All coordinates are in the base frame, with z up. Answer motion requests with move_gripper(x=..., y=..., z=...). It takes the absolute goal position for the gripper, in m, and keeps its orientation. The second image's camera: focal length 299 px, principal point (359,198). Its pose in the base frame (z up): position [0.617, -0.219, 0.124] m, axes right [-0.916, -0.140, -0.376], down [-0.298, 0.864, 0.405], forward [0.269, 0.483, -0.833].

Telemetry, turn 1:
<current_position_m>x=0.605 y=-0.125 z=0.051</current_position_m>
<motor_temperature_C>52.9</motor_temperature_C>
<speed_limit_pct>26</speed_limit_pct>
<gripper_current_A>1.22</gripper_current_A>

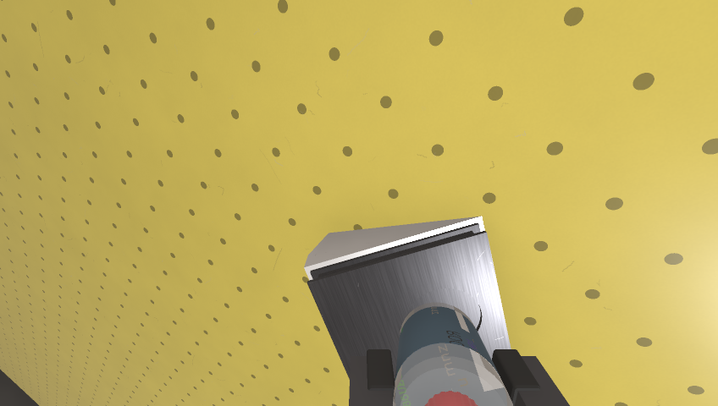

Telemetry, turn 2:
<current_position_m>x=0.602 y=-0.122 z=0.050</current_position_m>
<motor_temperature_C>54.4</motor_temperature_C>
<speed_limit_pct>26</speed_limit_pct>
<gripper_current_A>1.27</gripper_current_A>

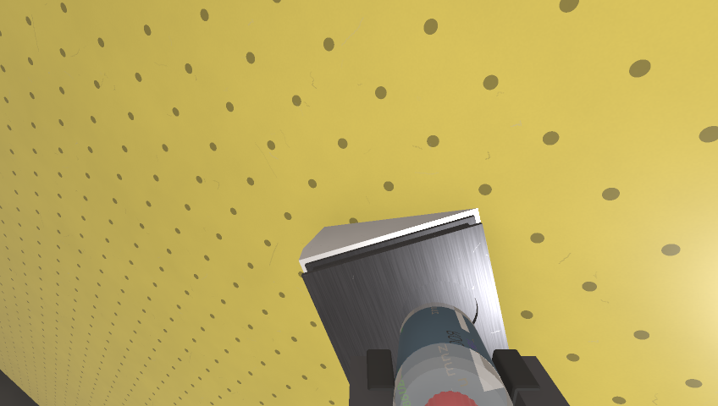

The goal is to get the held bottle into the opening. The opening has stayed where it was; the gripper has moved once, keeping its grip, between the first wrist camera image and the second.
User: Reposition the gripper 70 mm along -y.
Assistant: move_gripper(x=0.602, y=-0.192, z=0.050)

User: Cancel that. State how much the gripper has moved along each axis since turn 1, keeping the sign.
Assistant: x=-0.003 y=0.003 z=-0.001

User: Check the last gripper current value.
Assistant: 1.27 A
